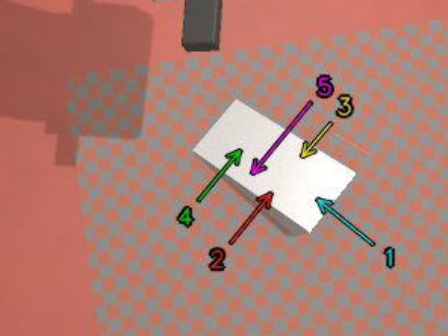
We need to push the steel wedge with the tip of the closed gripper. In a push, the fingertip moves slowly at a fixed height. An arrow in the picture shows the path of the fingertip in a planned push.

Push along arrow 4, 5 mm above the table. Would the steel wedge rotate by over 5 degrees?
Yes.

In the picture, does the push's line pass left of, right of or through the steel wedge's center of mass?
Left of it

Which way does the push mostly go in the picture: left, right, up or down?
up

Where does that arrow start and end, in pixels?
From (198, 200) to (239, 150)
